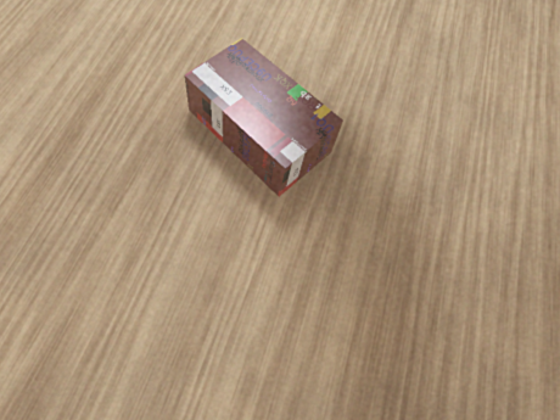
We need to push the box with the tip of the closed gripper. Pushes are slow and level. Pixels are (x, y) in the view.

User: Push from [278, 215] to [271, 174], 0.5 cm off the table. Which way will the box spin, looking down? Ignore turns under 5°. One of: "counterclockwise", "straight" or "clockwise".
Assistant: counterclockwise
